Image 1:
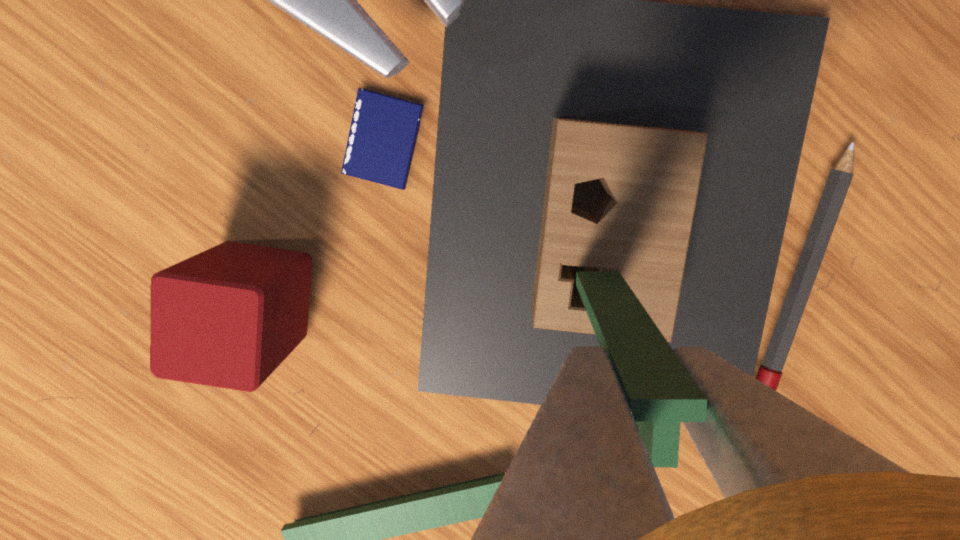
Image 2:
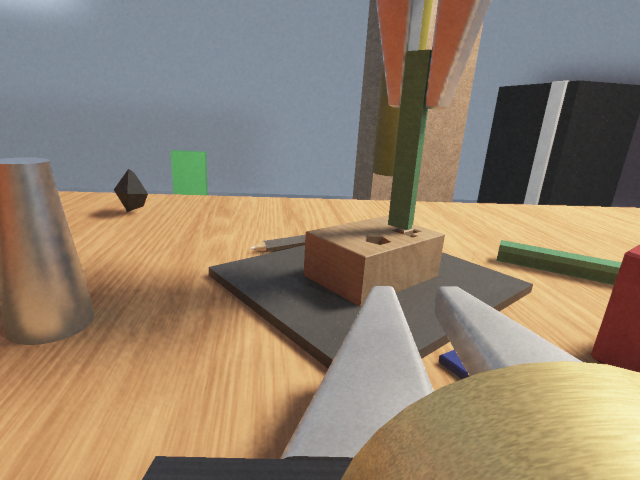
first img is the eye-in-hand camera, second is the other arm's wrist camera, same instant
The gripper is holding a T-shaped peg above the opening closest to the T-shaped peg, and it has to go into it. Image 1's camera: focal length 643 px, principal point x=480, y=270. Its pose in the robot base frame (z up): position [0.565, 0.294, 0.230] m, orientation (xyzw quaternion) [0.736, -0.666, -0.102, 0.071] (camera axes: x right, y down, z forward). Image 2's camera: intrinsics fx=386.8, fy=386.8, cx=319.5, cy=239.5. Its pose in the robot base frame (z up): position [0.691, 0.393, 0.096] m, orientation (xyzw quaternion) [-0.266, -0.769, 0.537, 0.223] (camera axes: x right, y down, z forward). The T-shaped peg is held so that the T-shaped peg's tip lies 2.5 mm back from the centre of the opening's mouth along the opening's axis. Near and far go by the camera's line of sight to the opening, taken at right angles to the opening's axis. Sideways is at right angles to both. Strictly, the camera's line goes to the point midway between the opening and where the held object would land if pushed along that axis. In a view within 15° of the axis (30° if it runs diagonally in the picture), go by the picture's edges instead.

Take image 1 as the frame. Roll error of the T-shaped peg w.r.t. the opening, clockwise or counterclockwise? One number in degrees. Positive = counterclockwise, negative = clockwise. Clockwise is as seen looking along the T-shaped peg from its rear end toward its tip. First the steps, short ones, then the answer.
Across its tip, its midline runs from x=575, y=291 to x=618, y=292
Matched to the opening, that would run from x=576, y=289 to x=618, y=294
So it's rolled about 6° counterclockwise
Answer: 6
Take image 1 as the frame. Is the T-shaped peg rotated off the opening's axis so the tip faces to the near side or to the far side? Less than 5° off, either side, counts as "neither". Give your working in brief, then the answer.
If it were straight, the T-shaped peg would be seen about 17° from end-on
It's seen about 18° from end-on
Its rear end leans 18 - 17 = 1° to the far side, so its tip points to the near side
Answer: neither
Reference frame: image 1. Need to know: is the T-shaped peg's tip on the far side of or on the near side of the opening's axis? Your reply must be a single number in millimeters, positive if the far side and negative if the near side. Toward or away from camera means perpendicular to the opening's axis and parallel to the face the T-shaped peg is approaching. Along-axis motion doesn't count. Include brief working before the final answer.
Image 1: tip at x=597, y=292, opening at x=580, y=287
Image 2: tip at x=403, y=225, opening at x=409, y=231
Let g be the gap along the axis, d the offset away from image 1's camera, and s the offset to the right in image 1
s ≈ 4.2 mm
In image 1 it looks 2.9 mm out along the axis: 0.28 g + 0.96 d - 0.03 s = 2.9
In image 2 it looks 3.2 mm out along the axis: 0.96 g + 0.28 d + 0.03 s = 3.2
Solving: g = 2.5 mm, d = 2.4 mm
Answer: 2.4
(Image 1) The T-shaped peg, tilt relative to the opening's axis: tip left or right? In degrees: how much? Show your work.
Tip at x=597, y=292
50 mm back along its center line: x=625, y=349
If it were straight, that would be at x=622, y=349
The difference has a component of 2.6 px right
At about 4.25 px/mm, that's 2.6 / 4.25 = 0.6 mm
Its rear end leans asin(0.6 / 50) = 1° that way, so its tip points left
Answer: left, 1°
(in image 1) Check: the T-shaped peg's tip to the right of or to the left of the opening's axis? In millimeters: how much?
right, 4.2 mm
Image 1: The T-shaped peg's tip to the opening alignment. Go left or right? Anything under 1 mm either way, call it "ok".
left
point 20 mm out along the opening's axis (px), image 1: x=587, y=306
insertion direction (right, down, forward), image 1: [0.06, -0.24, 0.97]
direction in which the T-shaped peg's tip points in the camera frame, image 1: [0.04, -0.24, 0.97]
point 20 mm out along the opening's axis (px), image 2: x=414, y=197
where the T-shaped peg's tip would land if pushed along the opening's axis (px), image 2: x=403, y=229
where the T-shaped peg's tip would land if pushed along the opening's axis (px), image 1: x=596, y=289
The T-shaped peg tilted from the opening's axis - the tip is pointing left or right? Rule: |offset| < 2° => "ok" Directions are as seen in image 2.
ok
